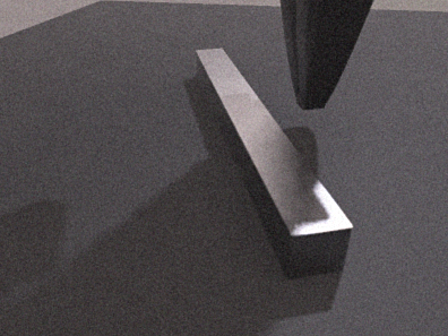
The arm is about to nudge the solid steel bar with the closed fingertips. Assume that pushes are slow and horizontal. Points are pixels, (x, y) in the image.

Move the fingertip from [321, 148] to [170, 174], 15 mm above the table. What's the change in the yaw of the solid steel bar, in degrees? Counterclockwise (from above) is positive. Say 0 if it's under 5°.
-32
